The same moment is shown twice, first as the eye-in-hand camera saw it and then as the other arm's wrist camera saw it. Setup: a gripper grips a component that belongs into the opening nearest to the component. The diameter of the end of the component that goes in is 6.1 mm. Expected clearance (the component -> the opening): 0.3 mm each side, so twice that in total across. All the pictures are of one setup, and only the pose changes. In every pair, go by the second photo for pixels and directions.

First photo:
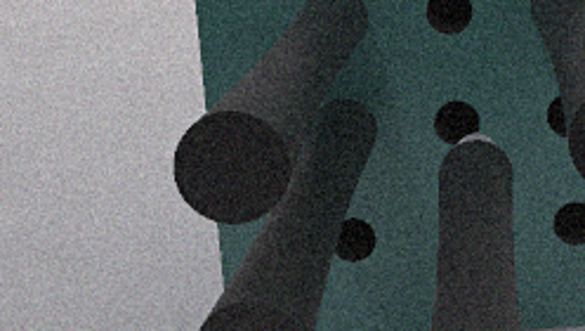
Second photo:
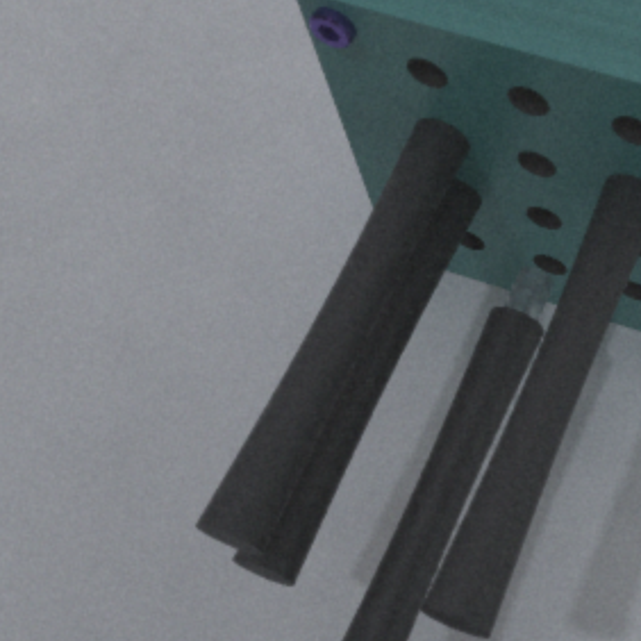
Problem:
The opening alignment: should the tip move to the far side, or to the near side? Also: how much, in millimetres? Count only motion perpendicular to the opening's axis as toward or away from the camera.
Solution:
Near side, 1.2 mm
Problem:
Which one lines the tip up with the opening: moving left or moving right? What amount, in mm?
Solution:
Left, 3.0 mm

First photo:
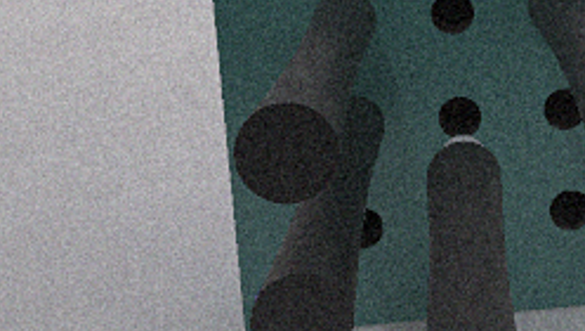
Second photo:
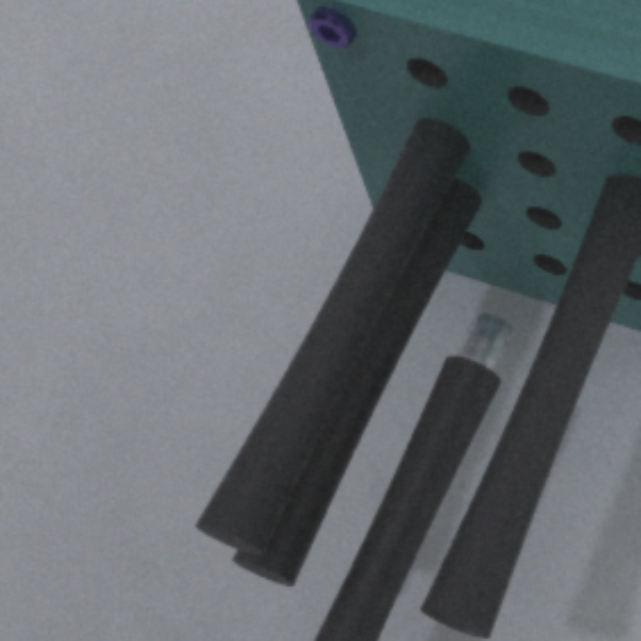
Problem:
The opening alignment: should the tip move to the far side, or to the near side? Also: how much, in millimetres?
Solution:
Far side, 0.1 mm
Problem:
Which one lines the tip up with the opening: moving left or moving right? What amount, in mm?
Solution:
0.0 mm

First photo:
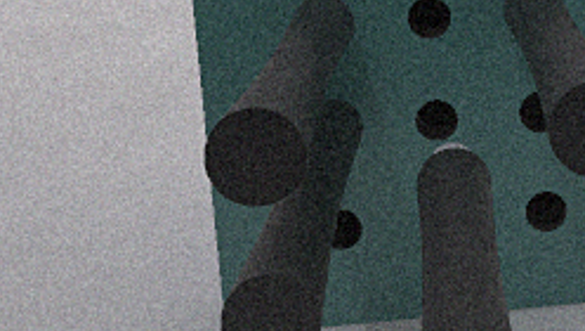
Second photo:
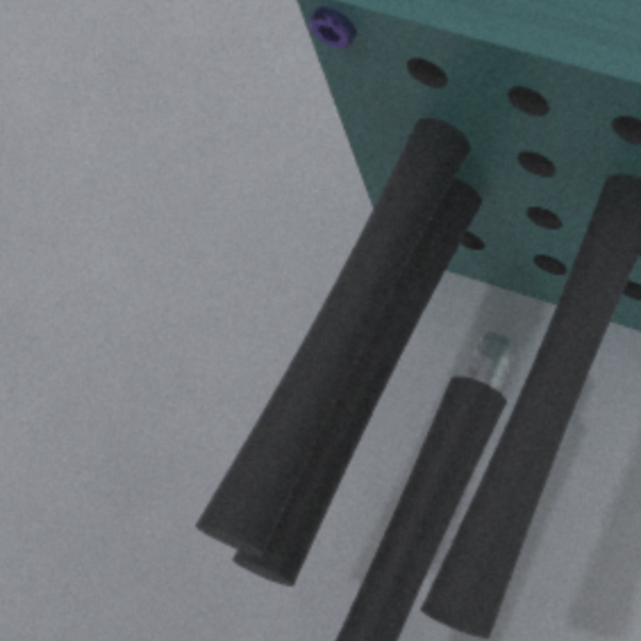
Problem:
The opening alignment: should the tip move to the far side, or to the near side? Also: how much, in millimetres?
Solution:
Far side, 0.7 mm
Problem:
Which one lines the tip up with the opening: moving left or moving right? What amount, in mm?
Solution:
Left, 1.9 mm

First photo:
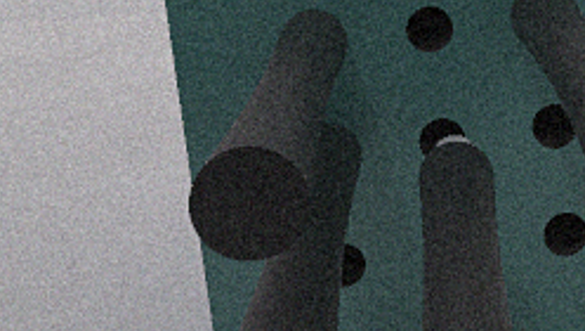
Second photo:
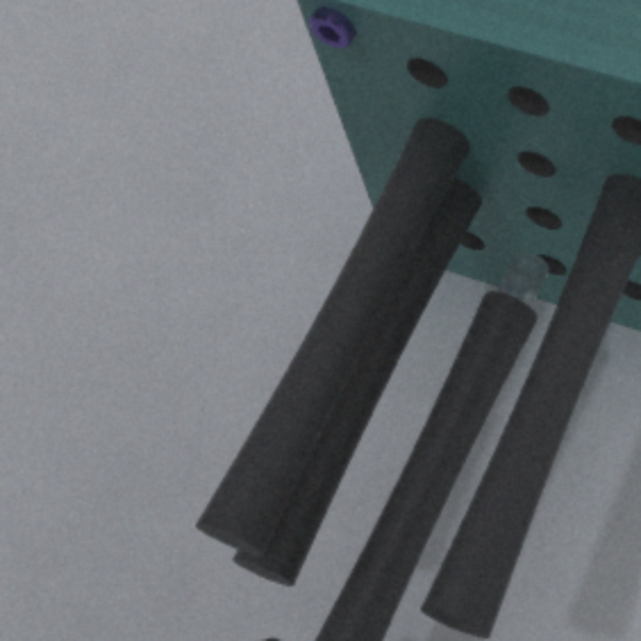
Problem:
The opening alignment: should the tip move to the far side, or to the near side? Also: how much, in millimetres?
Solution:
Far side, 0.4 mm
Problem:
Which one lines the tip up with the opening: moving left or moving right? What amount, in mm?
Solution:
Left, 1.3 mm

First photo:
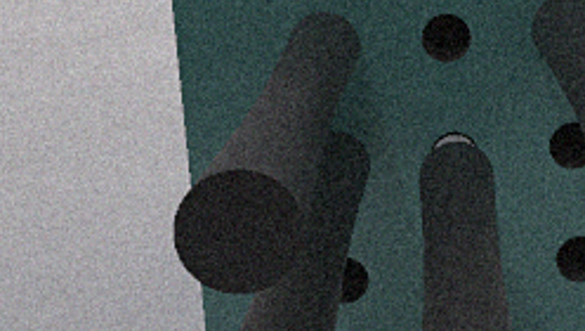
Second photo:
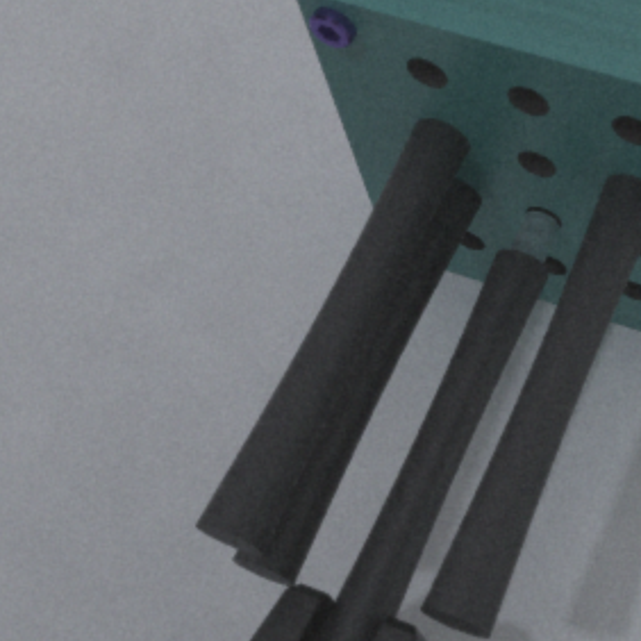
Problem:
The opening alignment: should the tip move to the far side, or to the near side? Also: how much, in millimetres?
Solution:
0.0 mm
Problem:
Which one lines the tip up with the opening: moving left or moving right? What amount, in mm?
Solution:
0.0 mm

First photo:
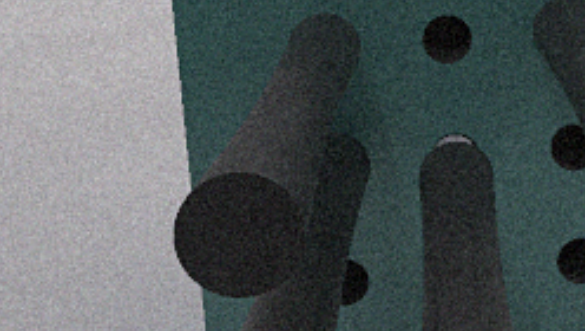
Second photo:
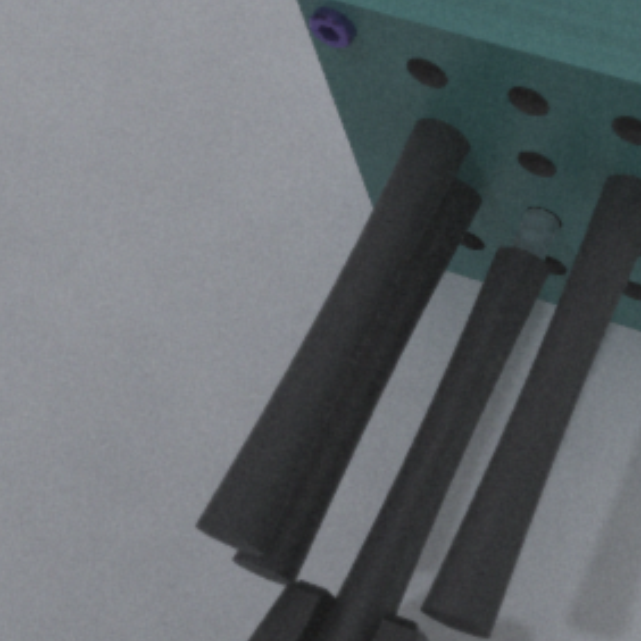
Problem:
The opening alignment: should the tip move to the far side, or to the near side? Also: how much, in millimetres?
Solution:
Far side, 0.1 mm
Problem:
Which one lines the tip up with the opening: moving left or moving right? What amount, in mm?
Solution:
Right, 0.1 mm
